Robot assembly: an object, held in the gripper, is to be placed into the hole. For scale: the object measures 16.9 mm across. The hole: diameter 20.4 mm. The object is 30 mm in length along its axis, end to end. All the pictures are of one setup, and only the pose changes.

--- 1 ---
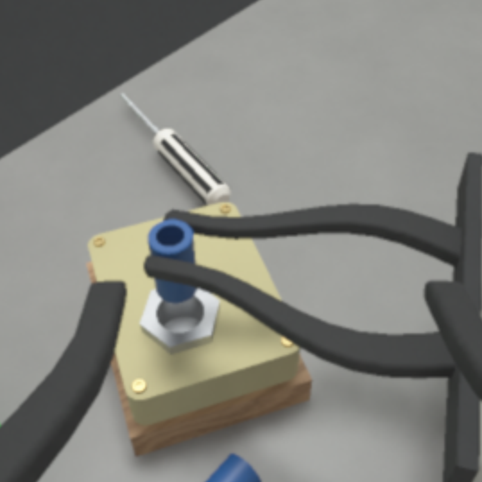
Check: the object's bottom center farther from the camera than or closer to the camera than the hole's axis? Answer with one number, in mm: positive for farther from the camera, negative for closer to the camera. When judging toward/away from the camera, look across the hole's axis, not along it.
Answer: 0
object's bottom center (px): [176, 286]
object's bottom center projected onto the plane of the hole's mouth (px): [180, 311]

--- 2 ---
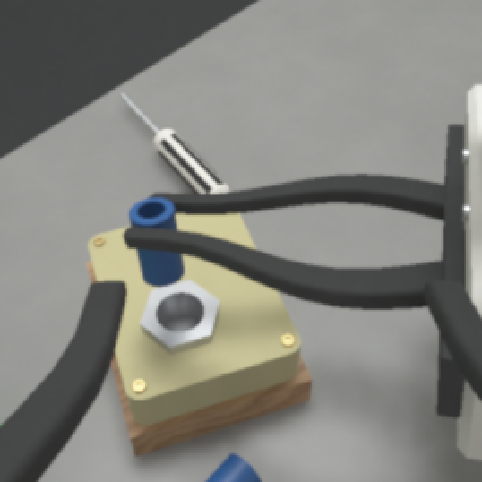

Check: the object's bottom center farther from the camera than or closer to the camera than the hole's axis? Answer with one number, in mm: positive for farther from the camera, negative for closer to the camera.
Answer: 2
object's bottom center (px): [163, 272]
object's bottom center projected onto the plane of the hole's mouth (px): [169, 310]

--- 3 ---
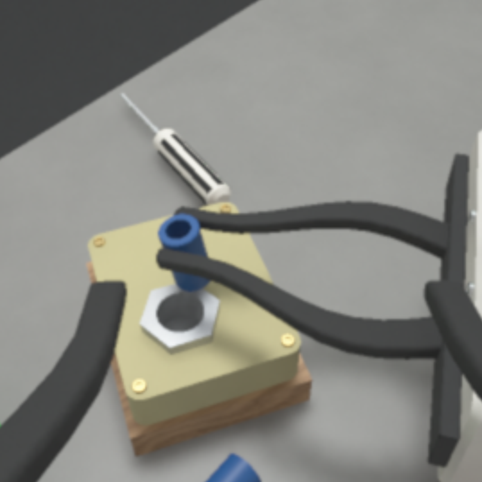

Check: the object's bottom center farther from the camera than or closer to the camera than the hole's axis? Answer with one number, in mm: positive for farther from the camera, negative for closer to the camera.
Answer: 15
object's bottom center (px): [193, 275]
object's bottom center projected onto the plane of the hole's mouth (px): [194, 281]
